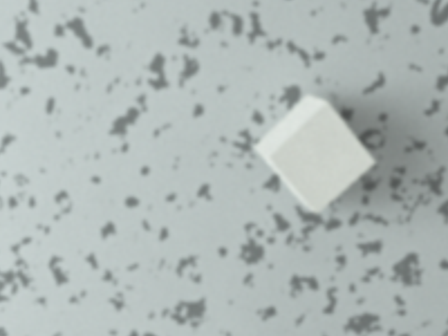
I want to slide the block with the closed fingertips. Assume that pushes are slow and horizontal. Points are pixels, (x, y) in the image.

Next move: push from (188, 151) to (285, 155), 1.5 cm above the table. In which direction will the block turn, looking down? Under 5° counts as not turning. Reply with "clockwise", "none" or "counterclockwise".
none
